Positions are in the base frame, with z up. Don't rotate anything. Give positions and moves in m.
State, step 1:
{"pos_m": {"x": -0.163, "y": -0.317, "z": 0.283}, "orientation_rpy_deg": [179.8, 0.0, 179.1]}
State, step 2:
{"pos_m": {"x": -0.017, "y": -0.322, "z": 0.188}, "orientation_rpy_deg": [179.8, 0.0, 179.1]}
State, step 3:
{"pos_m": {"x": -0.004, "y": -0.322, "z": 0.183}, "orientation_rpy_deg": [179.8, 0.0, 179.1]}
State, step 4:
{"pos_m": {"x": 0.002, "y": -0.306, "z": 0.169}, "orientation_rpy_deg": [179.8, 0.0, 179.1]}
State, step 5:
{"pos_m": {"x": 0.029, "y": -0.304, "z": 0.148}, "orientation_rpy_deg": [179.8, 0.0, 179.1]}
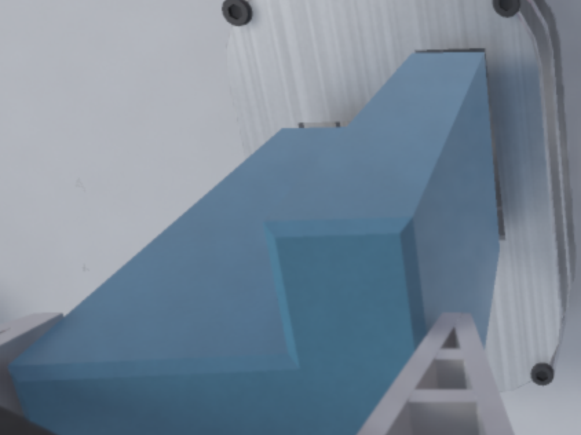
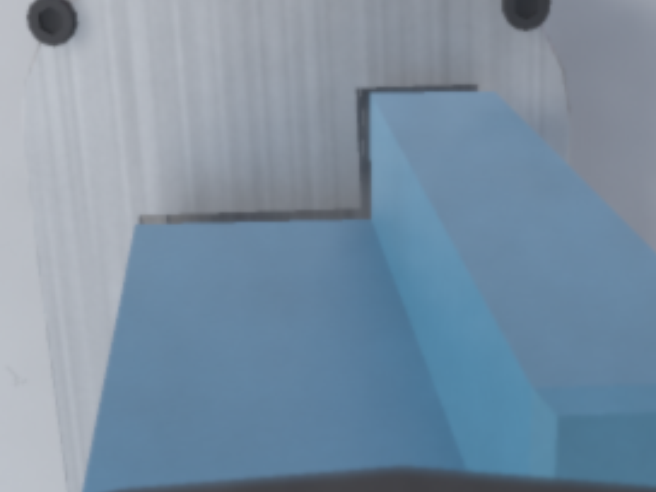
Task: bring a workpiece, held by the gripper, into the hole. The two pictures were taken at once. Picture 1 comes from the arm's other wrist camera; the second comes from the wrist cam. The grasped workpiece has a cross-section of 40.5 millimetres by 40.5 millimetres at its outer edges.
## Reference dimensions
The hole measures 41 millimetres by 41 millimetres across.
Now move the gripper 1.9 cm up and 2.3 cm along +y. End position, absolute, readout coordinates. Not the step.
{"x": 0.029, "y": -0.281, "z": 0.167}
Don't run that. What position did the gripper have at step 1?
{"x": -0.163, "y": -0.317, "z": 0.283}
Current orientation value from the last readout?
[179.8, 0.0, 179.1]
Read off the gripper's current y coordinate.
-0.304 m
